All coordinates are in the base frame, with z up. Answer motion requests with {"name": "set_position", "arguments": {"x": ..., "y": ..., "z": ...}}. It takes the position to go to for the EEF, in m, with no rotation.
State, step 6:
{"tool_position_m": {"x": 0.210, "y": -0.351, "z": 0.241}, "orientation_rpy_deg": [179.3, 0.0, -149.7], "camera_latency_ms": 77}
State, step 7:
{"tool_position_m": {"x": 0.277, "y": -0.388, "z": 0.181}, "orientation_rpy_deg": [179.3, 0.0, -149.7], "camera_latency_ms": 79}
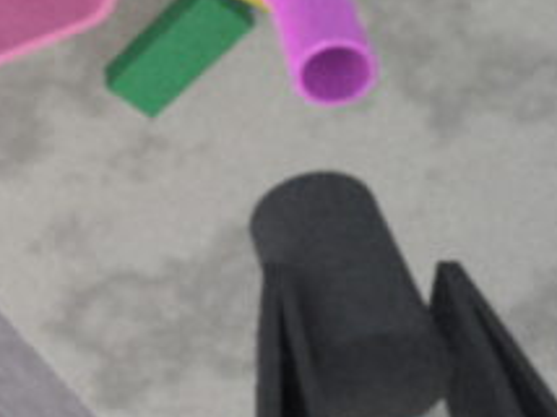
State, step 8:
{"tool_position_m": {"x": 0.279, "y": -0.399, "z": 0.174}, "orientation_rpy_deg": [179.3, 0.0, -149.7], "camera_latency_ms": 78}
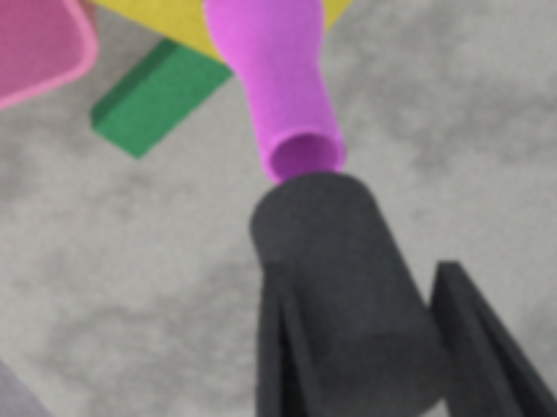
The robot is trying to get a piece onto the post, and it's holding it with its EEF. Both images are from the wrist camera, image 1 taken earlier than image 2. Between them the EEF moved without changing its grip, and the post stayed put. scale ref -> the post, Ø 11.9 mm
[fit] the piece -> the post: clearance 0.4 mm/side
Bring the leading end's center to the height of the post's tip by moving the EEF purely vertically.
{"name": "set_position", "arguments": {"x": 0.279, "y": -0.399, "z": 0.162}}
